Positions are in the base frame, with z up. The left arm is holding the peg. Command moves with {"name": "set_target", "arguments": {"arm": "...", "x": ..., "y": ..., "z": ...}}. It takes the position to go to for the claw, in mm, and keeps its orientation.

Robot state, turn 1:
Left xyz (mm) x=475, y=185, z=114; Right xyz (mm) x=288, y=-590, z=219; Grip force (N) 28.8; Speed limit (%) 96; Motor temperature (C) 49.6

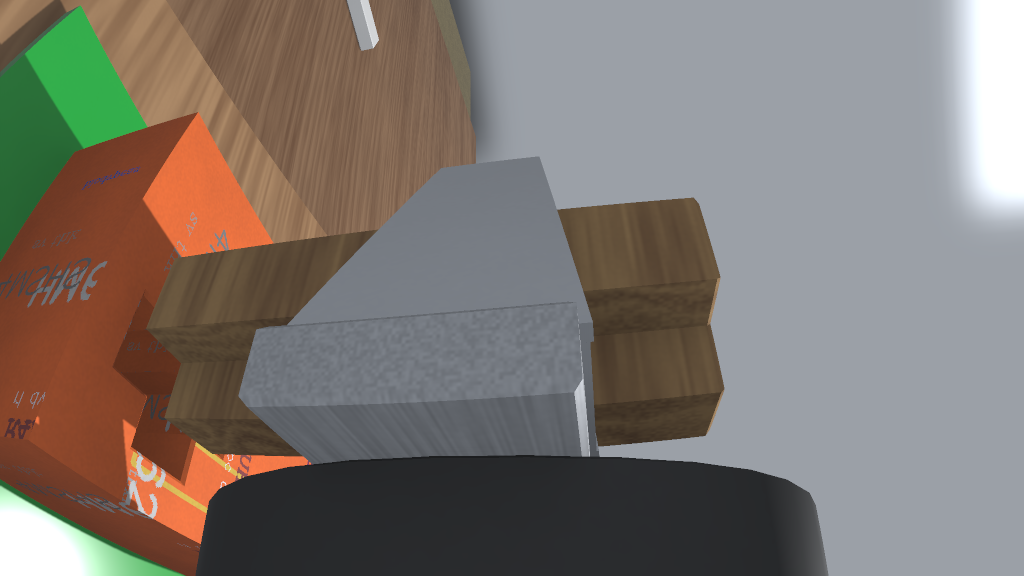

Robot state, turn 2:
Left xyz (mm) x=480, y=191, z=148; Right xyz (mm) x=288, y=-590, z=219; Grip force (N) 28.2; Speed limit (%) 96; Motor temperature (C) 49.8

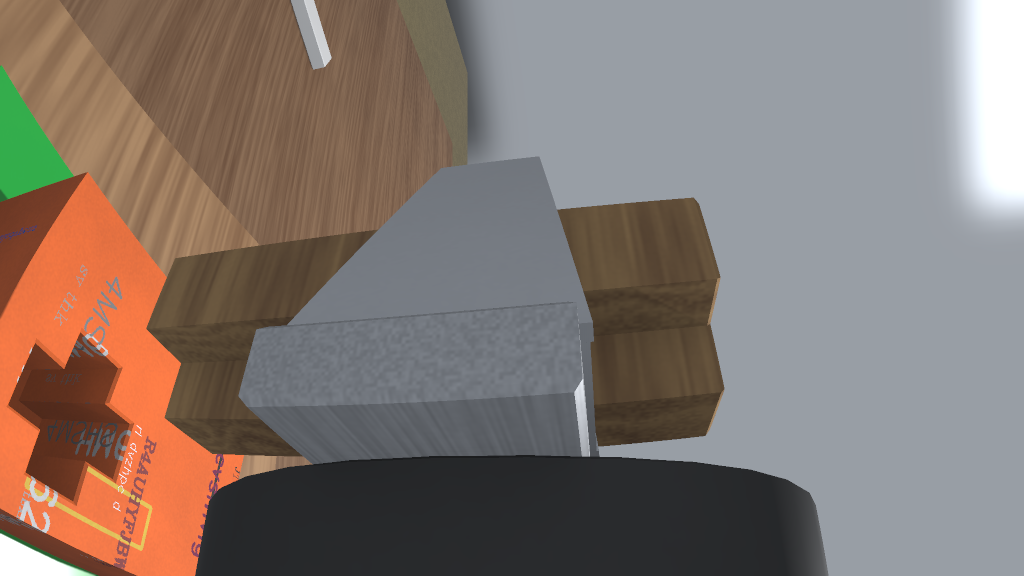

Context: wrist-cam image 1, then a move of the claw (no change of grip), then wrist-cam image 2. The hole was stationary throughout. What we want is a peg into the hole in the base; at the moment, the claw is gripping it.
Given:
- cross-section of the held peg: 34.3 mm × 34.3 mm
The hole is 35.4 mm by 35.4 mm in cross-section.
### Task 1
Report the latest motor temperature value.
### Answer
49.8 C
